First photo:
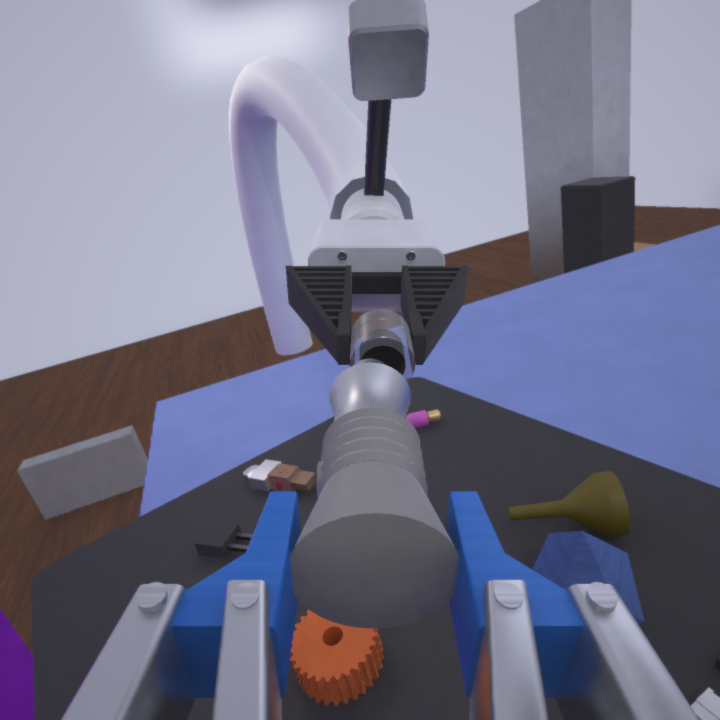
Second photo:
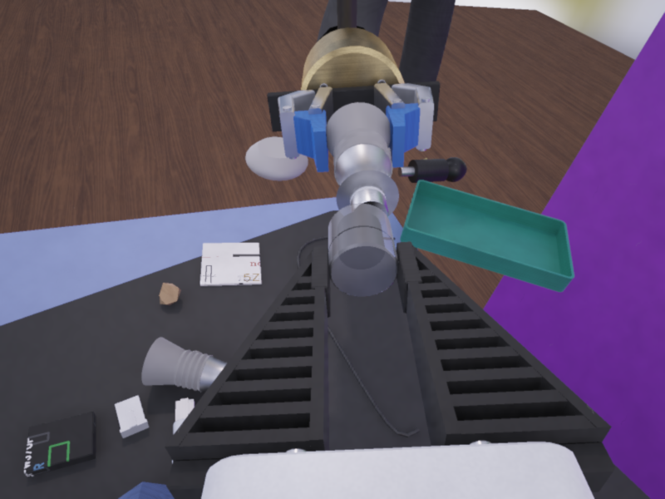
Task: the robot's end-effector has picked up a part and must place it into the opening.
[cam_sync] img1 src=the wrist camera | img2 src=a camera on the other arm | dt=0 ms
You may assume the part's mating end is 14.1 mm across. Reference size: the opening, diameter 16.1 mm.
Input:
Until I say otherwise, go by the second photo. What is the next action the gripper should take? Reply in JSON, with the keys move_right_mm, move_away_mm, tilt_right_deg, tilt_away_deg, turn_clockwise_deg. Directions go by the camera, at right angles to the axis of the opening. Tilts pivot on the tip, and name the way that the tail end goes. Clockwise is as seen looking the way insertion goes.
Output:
{"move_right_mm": -4.6, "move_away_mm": 0.1, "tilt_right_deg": 0, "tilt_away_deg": 0, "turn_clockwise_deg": 0}
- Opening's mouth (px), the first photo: (382, 366)
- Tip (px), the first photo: (369, 376)
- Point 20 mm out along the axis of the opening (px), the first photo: (384, 398)
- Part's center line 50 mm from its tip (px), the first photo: (372, 483)
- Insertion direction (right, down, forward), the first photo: [0.00, -0.49, 0.87]
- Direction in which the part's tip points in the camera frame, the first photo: [0.00, -0.49, 0.87]
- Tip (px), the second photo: (370, 216)
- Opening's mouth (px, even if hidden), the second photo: (359, 229)
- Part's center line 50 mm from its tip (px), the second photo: (361, 157)
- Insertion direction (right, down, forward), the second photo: [0.01, 0.62, -0.79]
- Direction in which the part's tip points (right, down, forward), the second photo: [0.01, 0.62, -0.79]
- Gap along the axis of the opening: 8 mm
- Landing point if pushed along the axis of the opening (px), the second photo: (371, 227)
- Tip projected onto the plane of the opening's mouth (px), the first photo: (369, 364)

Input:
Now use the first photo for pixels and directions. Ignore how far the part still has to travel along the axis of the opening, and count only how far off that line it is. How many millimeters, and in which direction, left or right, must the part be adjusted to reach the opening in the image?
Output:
5 mm, right
